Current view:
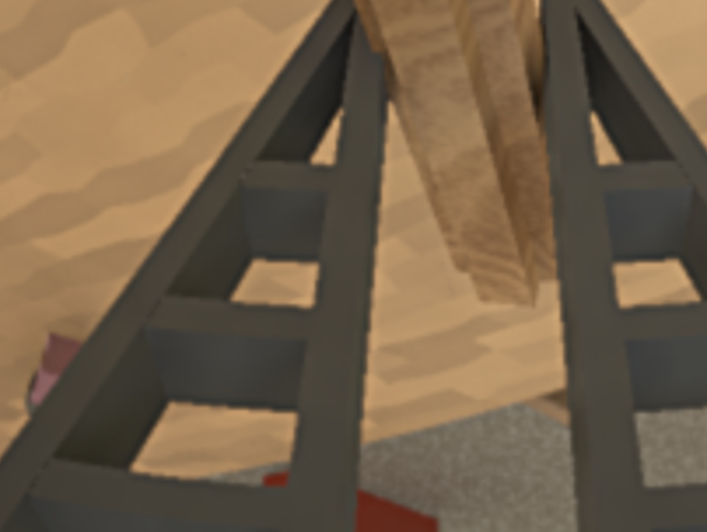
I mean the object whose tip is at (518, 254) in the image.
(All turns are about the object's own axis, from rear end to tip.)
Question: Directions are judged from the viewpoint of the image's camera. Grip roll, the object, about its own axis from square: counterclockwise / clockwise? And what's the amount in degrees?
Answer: Clockwise, 13 degrees
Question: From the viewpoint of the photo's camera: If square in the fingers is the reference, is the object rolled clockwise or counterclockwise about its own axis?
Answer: Clockwise
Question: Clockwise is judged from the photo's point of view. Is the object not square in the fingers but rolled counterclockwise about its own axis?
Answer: No
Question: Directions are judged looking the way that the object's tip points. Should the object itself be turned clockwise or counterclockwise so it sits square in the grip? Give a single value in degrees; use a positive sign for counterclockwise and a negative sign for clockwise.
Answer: 13
